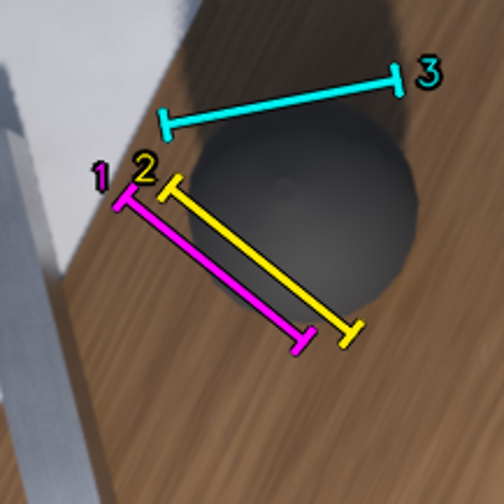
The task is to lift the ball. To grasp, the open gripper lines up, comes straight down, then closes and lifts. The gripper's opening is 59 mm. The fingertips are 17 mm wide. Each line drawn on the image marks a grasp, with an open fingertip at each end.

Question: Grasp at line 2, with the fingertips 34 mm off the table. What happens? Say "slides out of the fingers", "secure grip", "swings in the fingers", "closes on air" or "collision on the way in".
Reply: secure grip
